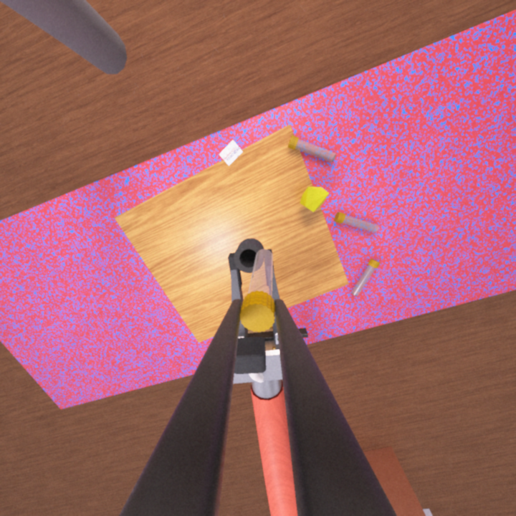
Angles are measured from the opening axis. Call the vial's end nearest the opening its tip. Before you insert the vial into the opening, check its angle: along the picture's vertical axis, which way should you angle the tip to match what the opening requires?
Down
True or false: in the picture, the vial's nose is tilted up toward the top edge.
True
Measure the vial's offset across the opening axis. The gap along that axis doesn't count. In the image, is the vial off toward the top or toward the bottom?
Top
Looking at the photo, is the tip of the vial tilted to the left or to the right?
To the right.
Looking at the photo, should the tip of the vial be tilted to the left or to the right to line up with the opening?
To the left.
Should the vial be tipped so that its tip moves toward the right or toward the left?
Its tip should move toward the left.
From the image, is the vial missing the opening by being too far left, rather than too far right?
No
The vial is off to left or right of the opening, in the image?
Right
